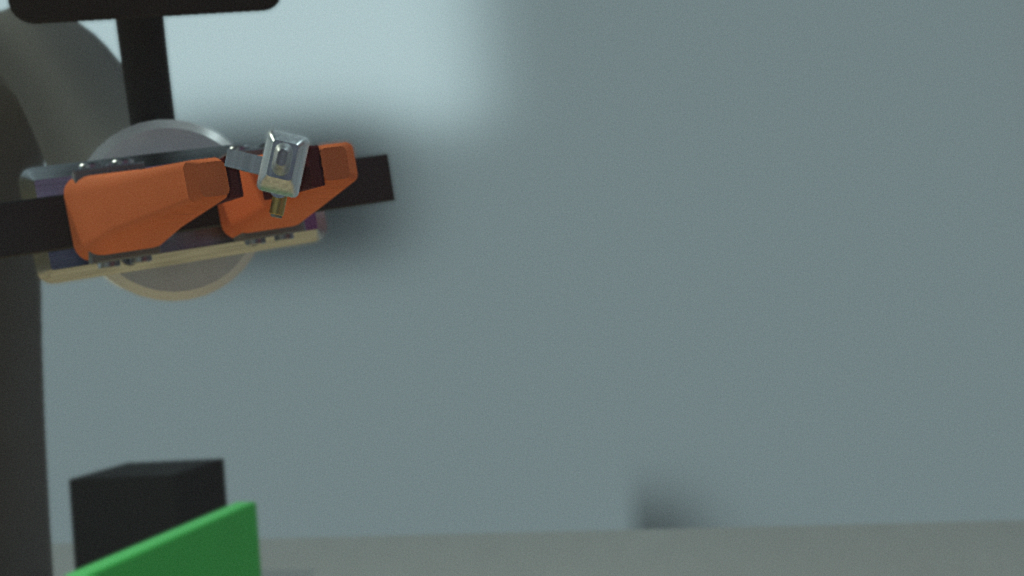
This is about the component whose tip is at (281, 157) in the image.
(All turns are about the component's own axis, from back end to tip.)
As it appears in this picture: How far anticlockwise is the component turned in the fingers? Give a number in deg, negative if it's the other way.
-22

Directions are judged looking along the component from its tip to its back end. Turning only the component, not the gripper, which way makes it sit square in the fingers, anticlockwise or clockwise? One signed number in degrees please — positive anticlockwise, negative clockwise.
22

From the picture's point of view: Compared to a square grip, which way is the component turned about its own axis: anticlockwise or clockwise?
clockwise
